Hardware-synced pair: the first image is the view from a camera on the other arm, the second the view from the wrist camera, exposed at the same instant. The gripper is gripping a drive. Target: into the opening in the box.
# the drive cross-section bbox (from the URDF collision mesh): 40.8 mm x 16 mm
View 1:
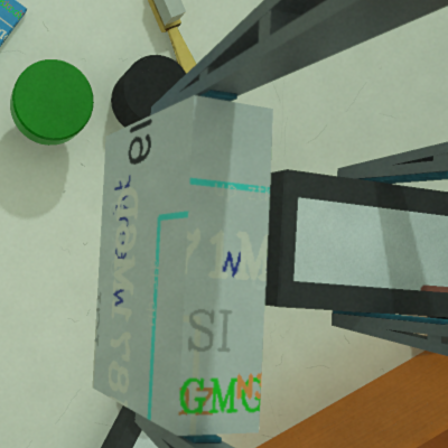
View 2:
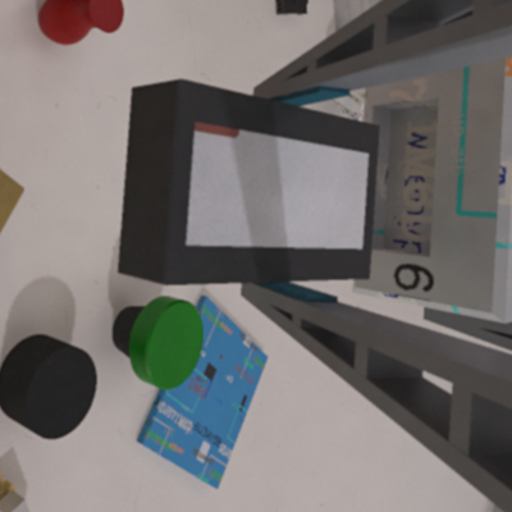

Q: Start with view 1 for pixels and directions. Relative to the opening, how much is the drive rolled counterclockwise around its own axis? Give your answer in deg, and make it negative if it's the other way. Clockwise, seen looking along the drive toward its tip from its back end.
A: 0
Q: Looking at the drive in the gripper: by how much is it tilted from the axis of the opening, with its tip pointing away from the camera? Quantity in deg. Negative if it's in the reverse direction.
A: 1
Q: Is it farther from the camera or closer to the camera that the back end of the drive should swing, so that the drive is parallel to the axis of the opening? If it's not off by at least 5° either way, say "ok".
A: ok
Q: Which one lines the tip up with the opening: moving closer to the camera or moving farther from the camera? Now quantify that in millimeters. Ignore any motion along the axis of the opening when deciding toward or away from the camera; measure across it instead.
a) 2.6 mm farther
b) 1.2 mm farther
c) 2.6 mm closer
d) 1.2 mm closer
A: d
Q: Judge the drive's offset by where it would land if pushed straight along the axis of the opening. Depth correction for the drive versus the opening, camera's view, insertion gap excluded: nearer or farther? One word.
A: nearer
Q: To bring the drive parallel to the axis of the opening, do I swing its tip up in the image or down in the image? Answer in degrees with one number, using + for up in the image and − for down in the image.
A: -1
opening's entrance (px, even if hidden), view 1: (197, 260)
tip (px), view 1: (261, 238)
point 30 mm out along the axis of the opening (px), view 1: (280, 266)
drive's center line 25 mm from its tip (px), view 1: (327, 245)
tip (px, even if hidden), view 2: (348, 200)
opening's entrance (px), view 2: (399, 177)
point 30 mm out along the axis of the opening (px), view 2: (337, 169)
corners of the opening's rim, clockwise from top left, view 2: (371, 104), (438, 98), (429, 257), (363, 248)
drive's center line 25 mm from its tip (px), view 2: (290, 194)
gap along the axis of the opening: 23.4 mm
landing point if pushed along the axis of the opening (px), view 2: (395, 204)
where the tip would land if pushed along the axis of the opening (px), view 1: (196, 233)
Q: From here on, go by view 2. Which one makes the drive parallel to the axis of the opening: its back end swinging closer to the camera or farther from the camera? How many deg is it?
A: 1° farther
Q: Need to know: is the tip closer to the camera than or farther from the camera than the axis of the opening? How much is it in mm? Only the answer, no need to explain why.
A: 0.2 mm farther
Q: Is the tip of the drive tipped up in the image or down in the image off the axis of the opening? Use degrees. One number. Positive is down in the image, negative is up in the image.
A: 1
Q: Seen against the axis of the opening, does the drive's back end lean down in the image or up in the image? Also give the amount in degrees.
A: 1° up
